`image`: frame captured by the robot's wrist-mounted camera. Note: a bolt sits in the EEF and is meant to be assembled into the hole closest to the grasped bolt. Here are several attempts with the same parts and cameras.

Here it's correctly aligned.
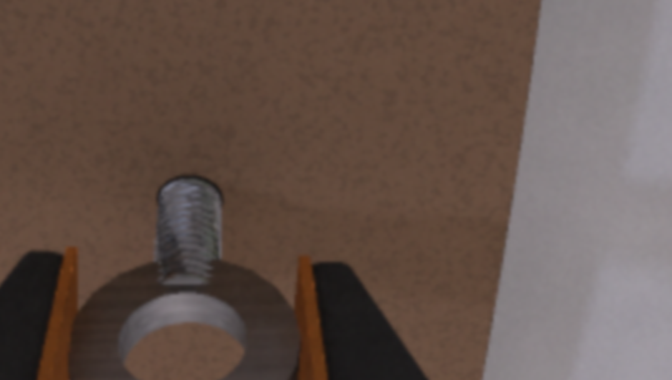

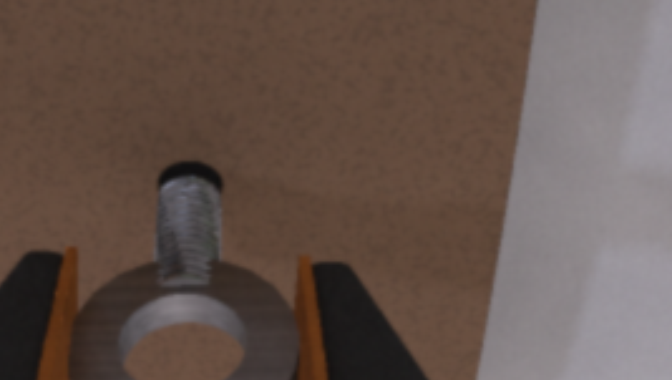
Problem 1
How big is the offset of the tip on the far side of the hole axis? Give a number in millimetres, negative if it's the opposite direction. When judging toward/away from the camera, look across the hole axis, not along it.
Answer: 0

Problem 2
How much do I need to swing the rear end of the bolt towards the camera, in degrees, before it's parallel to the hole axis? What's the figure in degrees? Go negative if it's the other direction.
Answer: 0

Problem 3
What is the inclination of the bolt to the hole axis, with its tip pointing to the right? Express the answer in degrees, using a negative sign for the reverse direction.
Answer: 0

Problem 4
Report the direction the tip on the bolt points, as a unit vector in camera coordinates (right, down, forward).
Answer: [0.01, -0.76, 0.65]

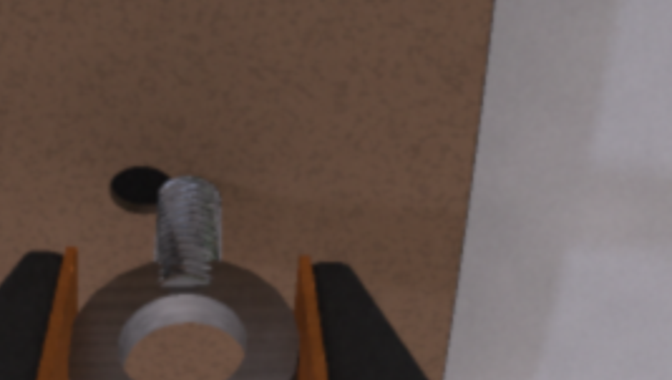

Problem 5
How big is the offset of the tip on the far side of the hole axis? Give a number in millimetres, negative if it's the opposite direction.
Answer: 1

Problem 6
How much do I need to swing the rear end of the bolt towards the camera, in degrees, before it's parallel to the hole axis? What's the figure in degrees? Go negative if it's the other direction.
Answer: 0

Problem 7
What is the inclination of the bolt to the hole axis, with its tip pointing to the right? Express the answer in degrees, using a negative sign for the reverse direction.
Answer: 0

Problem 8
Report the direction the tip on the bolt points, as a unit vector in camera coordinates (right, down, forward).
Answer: [0.01, -0.77, 0.63]

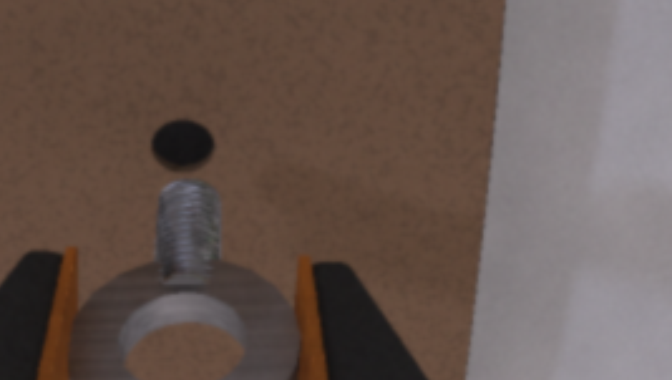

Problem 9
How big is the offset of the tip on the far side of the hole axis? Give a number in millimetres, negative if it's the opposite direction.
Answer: 1

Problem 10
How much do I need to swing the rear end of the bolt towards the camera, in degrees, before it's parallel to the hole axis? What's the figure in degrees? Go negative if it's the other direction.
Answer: 6

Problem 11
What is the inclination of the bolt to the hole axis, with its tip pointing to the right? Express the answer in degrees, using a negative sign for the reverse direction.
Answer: 0

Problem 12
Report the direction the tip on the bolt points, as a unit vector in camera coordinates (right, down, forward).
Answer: [0.01, -0.75, 0.66]

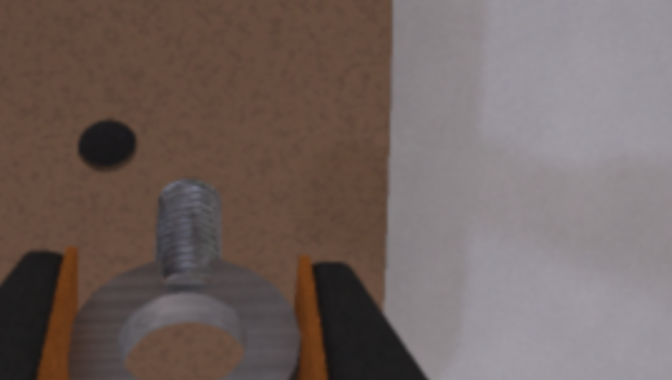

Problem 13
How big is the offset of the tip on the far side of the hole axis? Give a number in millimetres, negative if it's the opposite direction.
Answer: -1

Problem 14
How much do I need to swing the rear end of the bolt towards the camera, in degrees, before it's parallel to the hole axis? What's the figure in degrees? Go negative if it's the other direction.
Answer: 8

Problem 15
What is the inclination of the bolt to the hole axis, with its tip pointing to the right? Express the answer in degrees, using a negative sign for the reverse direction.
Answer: 11

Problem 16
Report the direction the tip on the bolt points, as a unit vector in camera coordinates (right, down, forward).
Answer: [0.01, -0.75, 0.66]

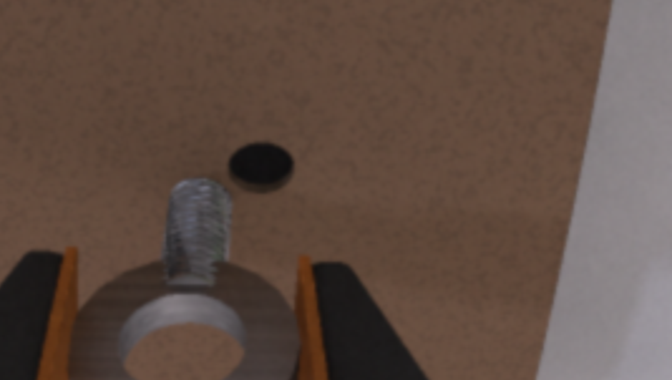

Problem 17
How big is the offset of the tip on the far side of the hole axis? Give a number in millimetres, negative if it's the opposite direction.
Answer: 3

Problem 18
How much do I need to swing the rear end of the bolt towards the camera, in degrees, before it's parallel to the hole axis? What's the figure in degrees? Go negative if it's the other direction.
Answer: 1

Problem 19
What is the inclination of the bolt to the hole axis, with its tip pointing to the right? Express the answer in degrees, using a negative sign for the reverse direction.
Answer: 3

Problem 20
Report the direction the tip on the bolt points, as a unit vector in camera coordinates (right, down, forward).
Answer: [0.06, -0.76, 0.65]

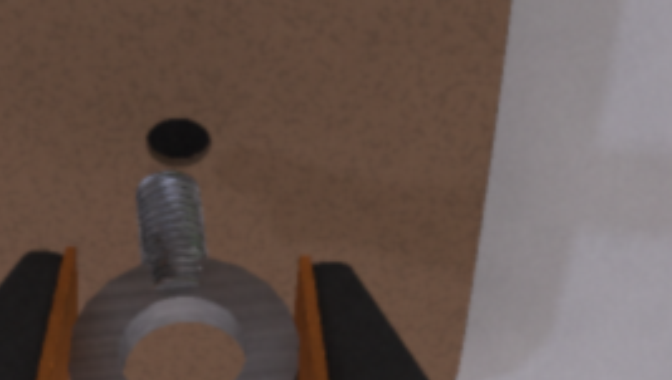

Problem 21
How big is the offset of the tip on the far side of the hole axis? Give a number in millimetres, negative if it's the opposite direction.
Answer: 1

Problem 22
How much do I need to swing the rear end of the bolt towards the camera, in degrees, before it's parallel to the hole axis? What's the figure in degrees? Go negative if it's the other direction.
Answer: 6

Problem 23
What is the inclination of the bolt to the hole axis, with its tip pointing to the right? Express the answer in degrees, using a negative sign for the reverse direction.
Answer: -5

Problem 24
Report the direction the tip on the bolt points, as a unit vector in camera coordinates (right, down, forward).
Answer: [-0.10, -0.82, 0.56]

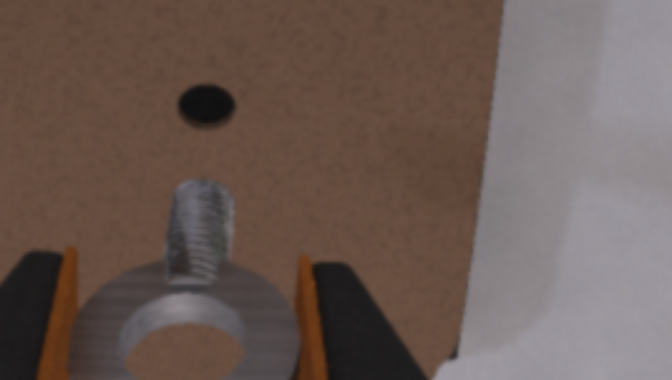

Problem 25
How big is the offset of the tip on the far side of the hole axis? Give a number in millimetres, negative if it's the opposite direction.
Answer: -4

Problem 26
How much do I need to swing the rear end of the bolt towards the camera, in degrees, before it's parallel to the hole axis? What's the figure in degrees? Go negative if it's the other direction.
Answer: 0

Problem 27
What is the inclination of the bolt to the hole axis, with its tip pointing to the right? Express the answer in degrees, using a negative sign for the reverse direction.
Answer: 4

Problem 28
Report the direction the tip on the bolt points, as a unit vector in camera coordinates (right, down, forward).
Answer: [0.08, -0.75, 0.66]
